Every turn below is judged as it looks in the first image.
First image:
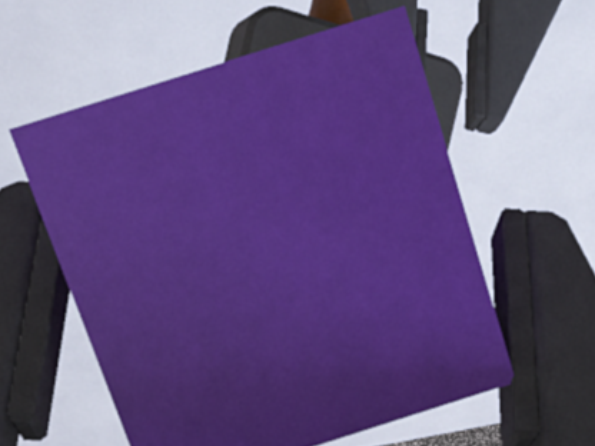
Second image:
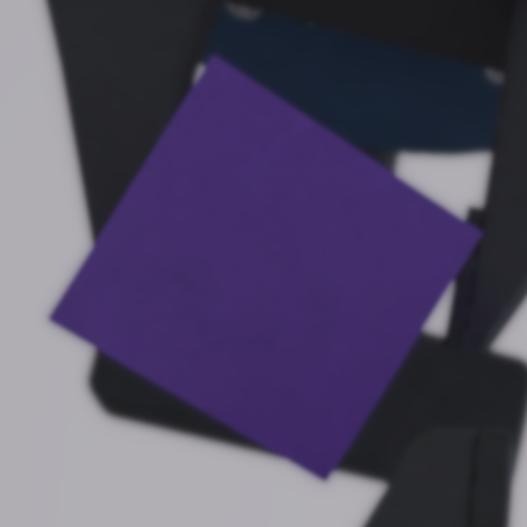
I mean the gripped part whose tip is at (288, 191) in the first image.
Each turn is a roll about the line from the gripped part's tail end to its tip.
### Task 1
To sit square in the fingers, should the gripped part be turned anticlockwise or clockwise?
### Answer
Clockwise

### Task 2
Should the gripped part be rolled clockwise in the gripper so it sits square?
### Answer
Yes
